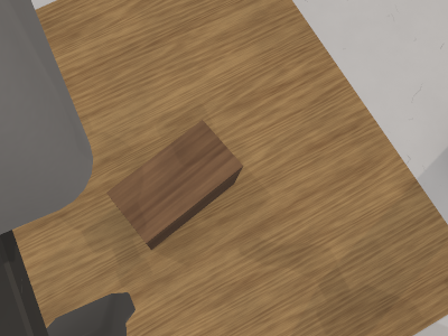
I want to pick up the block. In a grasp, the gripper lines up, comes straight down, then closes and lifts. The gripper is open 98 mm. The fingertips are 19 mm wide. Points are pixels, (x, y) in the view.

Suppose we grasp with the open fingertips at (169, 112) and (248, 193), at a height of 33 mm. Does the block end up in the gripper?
Yes.
